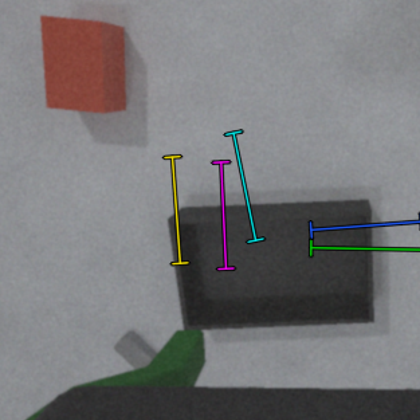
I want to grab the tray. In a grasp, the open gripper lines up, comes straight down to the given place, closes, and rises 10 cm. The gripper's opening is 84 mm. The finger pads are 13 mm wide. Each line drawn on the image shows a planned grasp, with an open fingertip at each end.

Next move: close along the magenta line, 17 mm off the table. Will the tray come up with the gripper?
Yes
